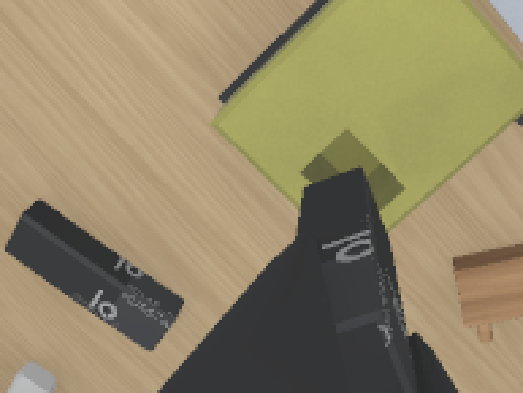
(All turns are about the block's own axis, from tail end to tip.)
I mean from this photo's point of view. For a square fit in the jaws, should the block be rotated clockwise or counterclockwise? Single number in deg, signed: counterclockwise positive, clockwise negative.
23

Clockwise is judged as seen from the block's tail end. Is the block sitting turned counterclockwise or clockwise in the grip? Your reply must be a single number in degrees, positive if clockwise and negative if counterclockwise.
23
